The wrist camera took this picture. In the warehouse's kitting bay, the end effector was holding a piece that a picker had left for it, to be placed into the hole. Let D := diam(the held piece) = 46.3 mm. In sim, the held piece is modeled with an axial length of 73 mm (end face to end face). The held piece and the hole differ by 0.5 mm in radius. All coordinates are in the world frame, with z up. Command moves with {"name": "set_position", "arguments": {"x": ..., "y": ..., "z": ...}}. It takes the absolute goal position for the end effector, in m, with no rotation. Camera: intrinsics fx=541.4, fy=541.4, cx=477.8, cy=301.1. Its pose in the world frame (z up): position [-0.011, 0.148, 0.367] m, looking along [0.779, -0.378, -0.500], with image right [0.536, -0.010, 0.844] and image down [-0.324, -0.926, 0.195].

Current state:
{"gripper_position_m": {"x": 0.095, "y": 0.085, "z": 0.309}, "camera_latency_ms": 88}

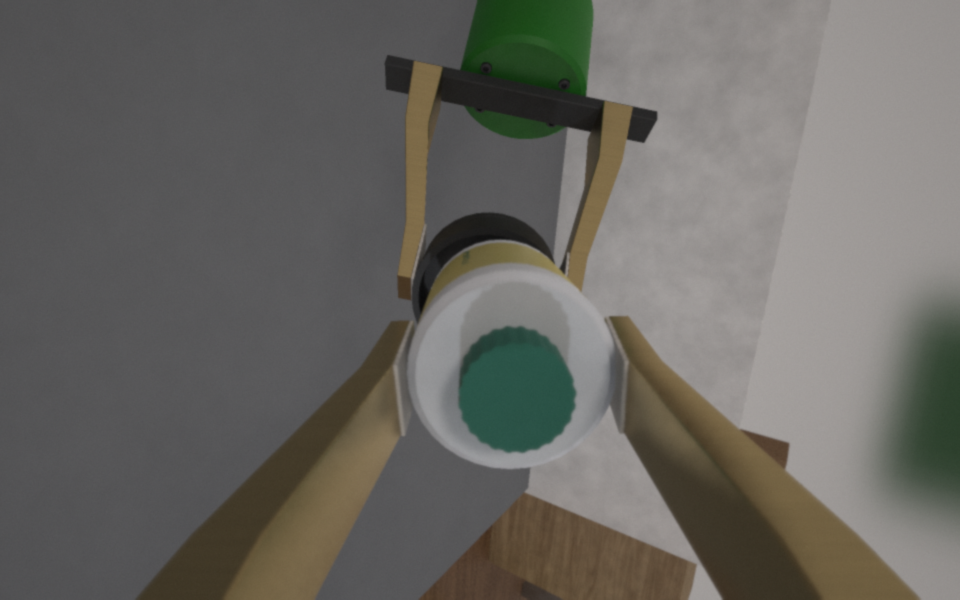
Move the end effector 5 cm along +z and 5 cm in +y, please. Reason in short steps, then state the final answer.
Now at {"x": 0.095, "y": 0.085, "z": 0.309}
Move by {"x": 0.000, "y": 0.050, "z": 0.050}
x: 0.095 + 0.000 = 0.095
y: 0.085 + 0.050 = 0.135
z: 0.309 + 0.050 = 0.359
So: {"name": "set_position", "arguments": {"x": 0.095, "y": 0.135, "z": 0.359}}
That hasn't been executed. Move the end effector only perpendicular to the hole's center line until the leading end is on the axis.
{"name": "set_position", "arguments": {"x": 0.093, "y": 0.084, "z": 0.305}}
